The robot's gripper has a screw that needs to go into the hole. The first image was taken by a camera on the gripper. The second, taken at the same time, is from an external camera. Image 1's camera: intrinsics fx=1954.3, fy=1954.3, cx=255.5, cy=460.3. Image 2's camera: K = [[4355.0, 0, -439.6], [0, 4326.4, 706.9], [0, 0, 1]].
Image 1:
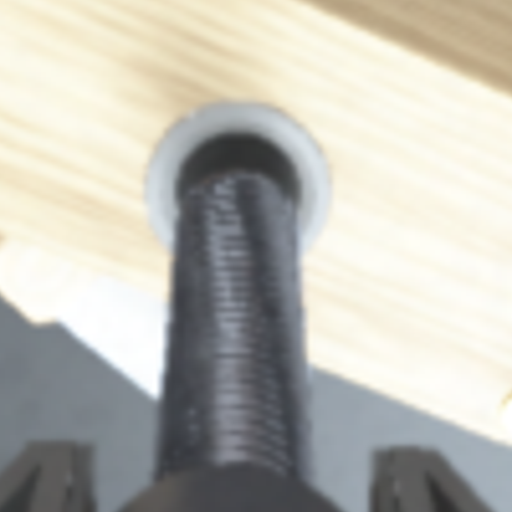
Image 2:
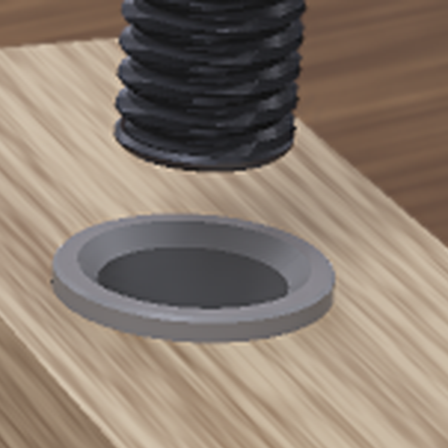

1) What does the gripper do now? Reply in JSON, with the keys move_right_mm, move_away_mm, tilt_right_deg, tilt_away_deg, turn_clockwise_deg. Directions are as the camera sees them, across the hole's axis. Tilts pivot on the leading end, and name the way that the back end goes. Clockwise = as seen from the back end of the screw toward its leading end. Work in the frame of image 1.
{"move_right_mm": 0.0, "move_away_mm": 0.0, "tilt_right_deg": 0, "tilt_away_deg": 0, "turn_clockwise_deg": 0}
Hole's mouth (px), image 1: (238, 196)
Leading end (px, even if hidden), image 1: (237, 229)
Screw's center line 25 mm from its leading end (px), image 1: (236, 311)
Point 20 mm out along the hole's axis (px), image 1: (237, 255)
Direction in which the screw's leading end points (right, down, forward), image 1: [0.00, -0.48, 0.88]
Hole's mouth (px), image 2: (194, 263)
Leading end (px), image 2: (203, 142)
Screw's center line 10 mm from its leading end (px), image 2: (211, 31)
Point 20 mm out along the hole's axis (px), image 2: (210, 46)
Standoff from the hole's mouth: 11.3 mm
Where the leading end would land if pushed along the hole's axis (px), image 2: (193, 263)
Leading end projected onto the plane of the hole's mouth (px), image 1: (238, 196)
